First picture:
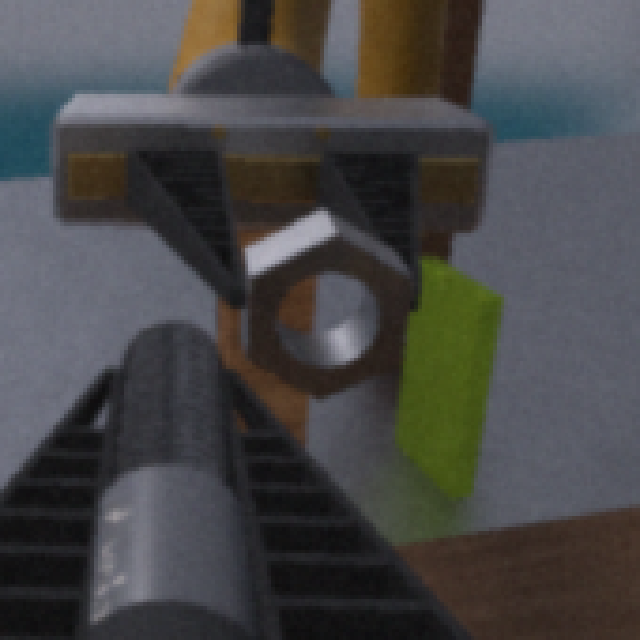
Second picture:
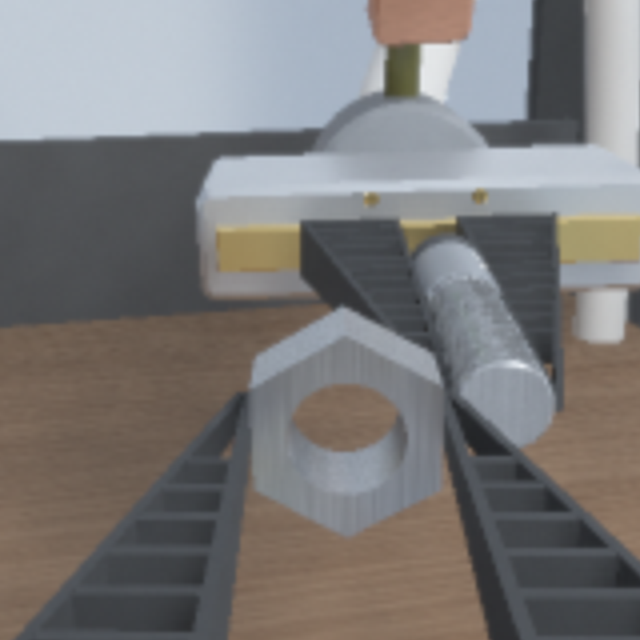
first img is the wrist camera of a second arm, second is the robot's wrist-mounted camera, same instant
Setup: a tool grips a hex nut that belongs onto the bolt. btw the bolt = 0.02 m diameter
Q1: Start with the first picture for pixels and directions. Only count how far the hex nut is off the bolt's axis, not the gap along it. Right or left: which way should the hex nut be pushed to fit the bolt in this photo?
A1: It should be pushed to the left.

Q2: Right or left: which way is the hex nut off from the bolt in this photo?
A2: It's off to the right.

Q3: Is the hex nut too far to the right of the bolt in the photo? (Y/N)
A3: Y
